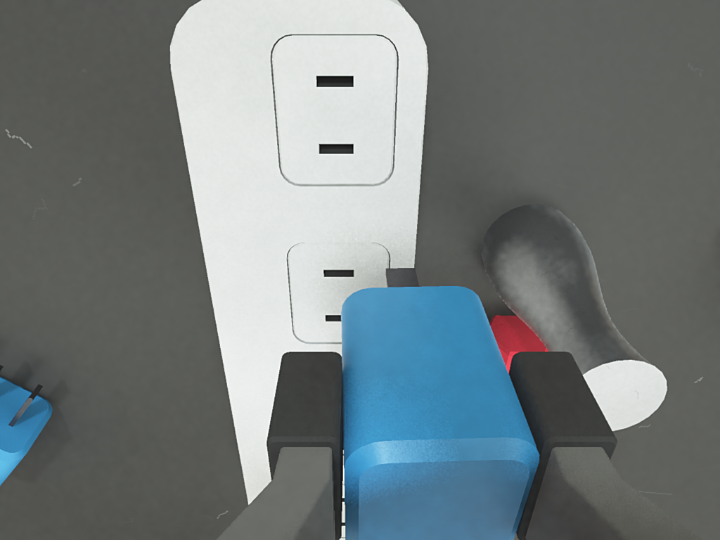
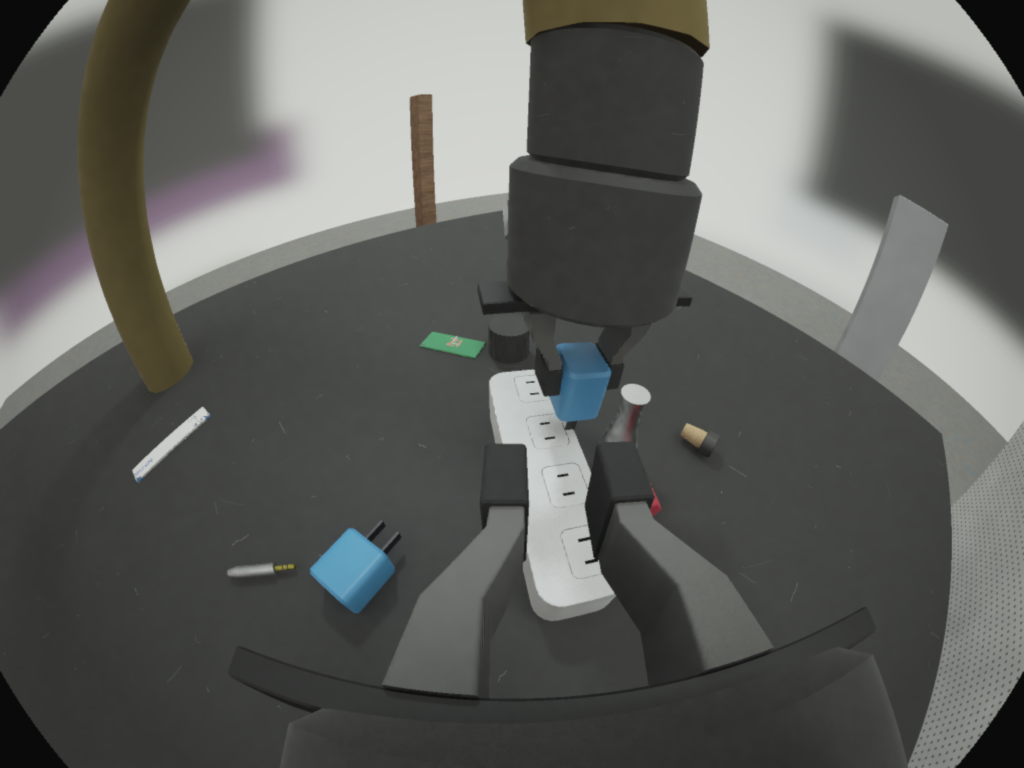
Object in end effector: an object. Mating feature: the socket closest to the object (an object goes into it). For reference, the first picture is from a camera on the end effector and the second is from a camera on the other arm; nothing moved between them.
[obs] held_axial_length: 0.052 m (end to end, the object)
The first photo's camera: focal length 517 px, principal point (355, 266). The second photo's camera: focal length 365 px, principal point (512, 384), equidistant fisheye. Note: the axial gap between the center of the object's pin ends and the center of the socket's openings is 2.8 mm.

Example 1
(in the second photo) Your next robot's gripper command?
Tilt the object's back end 3 deg left, pivoting on its tip. Shift the object 11.3 mm left and 7.8 mm to the near side. Then slide it straight in.
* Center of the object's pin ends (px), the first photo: (398, 293)
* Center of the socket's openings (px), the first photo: (339, 296)
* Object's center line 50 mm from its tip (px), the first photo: (434, 503)
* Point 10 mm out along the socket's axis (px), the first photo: (338, 323)
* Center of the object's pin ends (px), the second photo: (566, 421)
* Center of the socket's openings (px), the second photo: (547, 430)
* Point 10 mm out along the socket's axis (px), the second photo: (548, 419)
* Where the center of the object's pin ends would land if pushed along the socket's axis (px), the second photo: (566, 424)
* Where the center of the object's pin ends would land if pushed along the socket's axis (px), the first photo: (397, 286)
